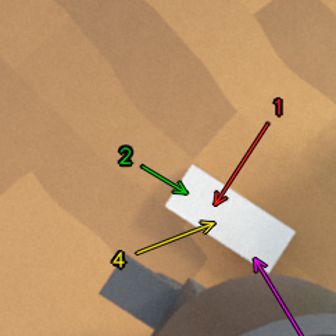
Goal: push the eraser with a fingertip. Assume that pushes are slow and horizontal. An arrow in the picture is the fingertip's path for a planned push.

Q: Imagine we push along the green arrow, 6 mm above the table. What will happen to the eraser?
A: It slides along with almost no turn.
